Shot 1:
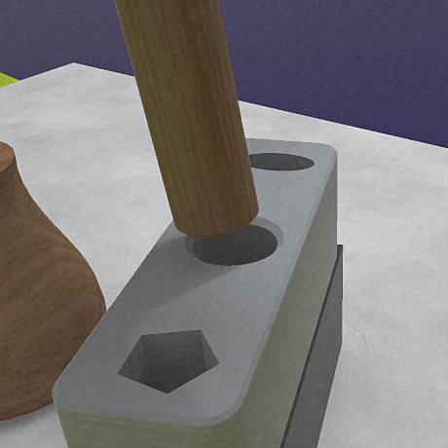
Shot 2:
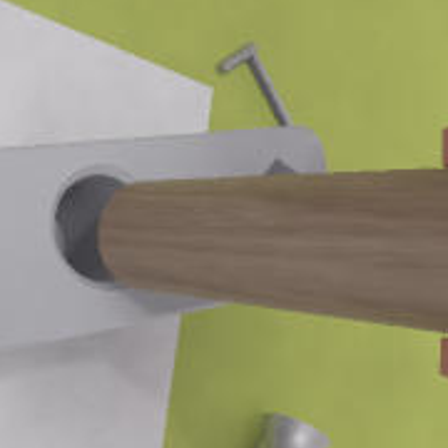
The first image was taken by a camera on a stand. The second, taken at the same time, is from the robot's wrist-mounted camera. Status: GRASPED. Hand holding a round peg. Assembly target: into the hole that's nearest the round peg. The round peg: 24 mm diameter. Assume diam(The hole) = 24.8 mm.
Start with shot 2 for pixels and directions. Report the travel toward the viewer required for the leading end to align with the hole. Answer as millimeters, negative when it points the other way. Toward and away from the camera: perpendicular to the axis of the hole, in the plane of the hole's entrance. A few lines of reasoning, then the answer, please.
Shot 2: leading end at [141, 235], hole at [107, 227]
Shot 1: leading end at [218, 221], hole at [234, 238]
Let g be the gap along the axis, d the offset away from shot 2's camera, and s the offset downward in shot 2
s ≈ 3.3 mm
In shot 2 it looks 6.8 mm out along the axis: 0.52 g + 0.85 d - 0.01 s = 6.8
In shot 1 it looks 5.2 mm out along the axis: 0.86 g - 0.49 d + 0.13 s = 5.2
Solving: g = 7.5 mm, d = 3.4 mm
Final answer: 3.4

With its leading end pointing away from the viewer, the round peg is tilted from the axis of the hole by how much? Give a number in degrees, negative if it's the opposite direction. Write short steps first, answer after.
Leading end at [141, 235]
50 mm back along its center line: [288, 242]
If it were straight, that would be at [293, 203]
The difference has a component of 11.0 px toward the viewer
At about 4.2 px/mm, that's 11.0 / 4.2 = 2.6 mm
Its rear end leans asin(2.6 / 50) = 3° that way, so its leading end points away from the viewer
Final answer: 3

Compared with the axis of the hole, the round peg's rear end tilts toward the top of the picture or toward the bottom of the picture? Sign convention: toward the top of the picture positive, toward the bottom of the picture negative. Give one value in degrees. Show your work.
Leading end at [141, 235]
50 mm back along its center line: [288, 242]
If it were straight, that would be at [293, 203]
The difference has a component of 37.0 px toward the bottom of the picture
At about 5.65 px/mm, that's 37.0 / 5.65 = 6.5 mm
Its rear end leans asin(6.5 / 50) = 7° that way, so its leading end points toward the top of the picture
Final answer: -7
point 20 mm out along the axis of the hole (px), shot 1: [229, 176]
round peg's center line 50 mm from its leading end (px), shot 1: [176, 40]
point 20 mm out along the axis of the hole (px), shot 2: [156, 215]
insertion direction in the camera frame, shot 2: [-0.57, 0.10, 0.82]
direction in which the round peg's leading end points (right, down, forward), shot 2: [-0.55, -0.04, 0.83]
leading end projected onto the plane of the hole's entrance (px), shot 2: [123, 238]
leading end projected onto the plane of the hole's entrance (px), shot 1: [220, 244]

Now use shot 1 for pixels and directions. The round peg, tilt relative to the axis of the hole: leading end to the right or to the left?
right

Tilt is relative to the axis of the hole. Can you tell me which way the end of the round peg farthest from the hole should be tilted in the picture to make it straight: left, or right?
Right

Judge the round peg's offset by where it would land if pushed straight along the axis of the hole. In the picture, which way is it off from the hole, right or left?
left

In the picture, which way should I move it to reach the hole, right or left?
right
